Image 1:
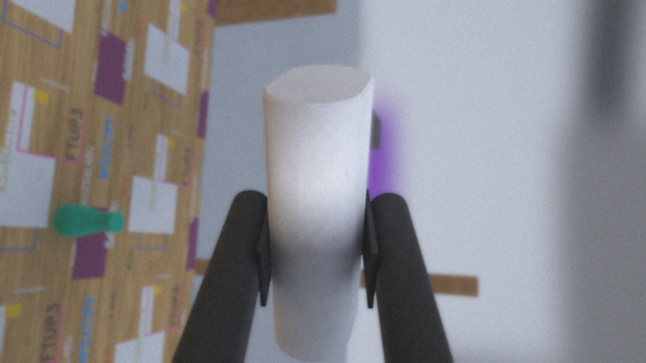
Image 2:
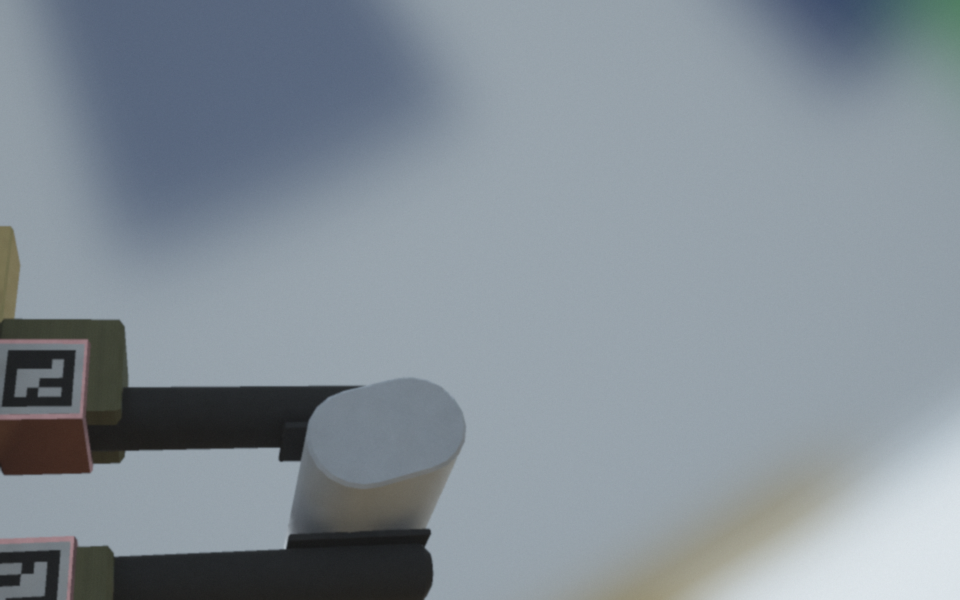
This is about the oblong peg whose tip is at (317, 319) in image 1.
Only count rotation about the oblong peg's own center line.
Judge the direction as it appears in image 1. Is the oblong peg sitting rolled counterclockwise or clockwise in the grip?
clockwise
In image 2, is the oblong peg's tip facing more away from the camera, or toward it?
toward
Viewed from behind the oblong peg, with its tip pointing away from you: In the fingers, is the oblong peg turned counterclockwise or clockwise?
clockwise
